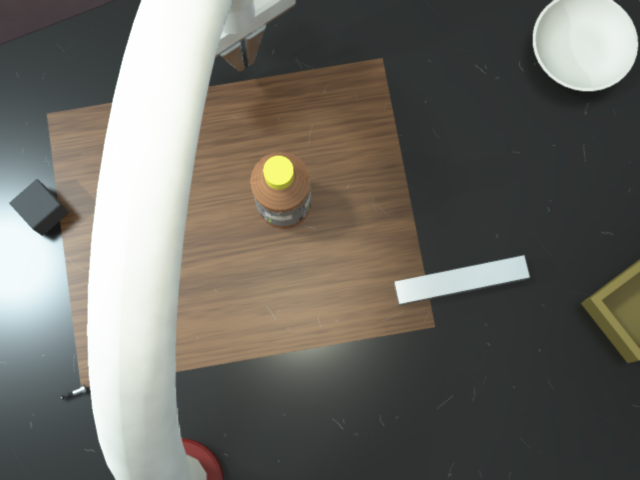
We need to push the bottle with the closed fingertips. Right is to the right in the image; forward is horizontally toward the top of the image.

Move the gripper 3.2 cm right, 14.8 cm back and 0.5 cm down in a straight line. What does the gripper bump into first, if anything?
The bottle
